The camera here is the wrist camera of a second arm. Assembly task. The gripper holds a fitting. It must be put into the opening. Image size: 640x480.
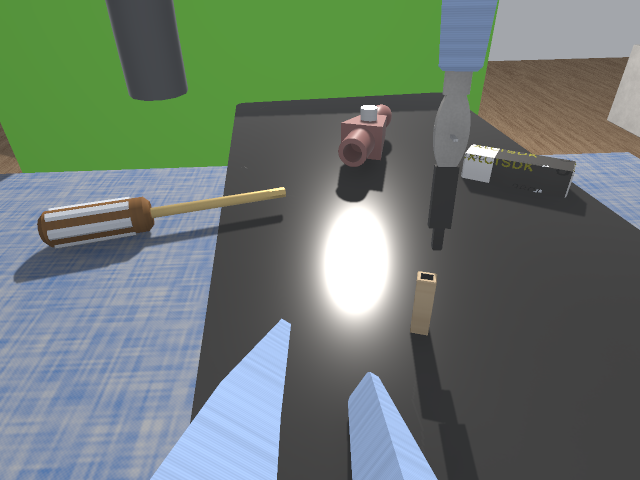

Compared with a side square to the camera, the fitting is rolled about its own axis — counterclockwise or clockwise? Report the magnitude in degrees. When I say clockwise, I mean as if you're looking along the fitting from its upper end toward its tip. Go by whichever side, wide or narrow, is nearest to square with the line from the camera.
Can't tell exactly from this view: probably between 5° clockwise and 33° counterclockwise. I'd look again from closer, or from another side.
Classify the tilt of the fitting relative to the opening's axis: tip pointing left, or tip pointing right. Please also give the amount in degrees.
Right, 1°
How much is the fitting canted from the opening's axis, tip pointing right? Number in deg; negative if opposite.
1
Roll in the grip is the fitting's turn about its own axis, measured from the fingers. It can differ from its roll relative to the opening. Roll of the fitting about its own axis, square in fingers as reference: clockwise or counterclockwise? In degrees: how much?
Hard to tell from this view: somewhere between 8° clockwise and 29° counterclockwise. I'd look again from closer, or from another side.
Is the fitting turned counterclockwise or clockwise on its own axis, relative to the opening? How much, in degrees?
Hard to tell from this view: somewhere between 20° clockwise and 17° counterclockwise. A closer look or another angle would help.
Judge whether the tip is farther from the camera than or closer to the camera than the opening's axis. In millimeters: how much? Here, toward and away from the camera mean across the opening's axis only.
Farther, 15 mm
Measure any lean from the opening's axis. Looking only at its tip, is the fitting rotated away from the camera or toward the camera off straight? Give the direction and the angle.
Toward the camera, 5°
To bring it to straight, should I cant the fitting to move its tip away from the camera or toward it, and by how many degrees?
Tip away from the camera, 5°
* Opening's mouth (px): (427,276)
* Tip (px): (436,248)
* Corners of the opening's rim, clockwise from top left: (421,273), (433,275), (432,280), (421,278)
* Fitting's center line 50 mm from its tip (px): (452,125)
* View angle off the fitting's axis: 61°
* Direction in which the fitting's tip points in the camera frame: [0.02, 0.88, 0.47]
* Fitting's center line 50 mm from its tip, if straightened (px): (455,128)
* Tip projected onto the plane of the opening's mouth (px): (435,256)
